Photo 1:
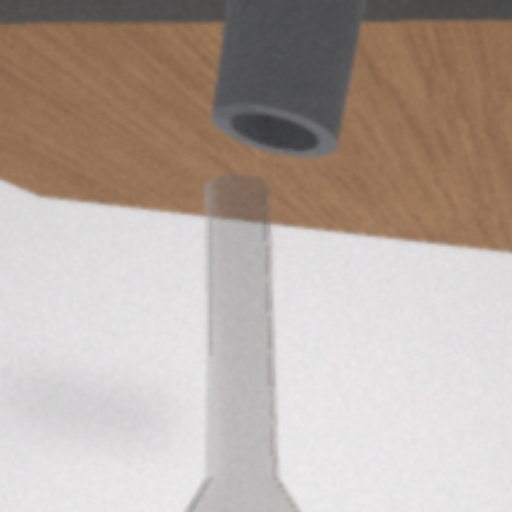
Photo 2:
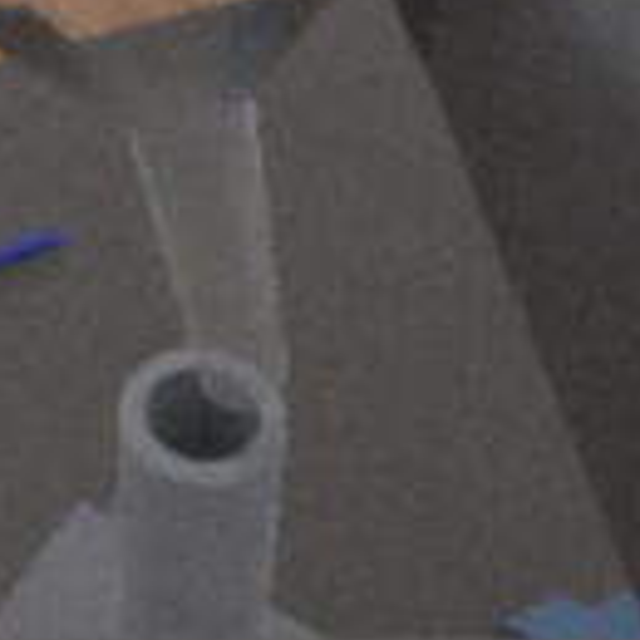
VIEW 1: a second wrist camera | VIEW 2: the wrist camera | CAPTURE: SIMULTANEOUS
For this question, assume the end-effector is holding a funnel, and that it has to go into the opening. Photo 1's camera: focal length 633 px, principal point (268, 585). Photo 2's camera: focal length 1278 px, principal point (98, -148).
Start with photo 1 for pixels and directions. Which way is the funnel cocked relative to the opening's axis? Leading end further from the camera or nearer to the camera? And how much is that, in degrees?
9° further

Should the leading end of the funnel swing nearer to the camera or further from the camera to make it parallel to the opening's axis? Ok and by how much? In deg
9° nearer

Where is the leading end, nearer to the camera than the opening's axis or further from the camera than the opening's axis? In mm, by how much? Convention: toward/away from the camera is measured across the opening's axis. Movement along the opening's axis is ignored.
1.9 mm nearer

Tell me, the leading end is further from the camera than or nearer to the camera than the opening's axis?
Nearer

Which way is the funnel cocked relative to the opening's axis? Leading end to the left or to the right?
Left

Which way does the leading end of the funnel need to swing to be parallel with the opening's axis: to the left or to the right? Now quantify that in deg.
11° right

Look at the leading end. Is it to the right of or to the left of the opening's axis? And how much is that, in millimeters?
4.1 mm left
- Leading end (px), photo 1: (237, 188)
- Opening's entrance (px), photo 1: (274, 133)
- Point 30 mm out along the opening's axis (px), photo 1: (239, 343)
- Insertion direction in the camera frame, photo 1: [0.19, -0.93, -0.32]
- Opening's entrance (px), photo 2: (202, 412)
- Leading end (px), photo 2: (243, 372)
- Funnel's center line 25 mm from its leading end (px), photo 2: (211, 219)
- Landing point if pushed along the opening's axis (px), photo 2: (238, 428)
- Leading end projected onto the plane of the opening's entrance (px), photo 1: (248, 121)

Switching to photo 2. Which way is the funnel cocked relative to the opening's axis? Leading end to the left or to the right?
Right

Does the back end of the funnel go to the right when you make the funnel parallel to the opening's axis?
Yes
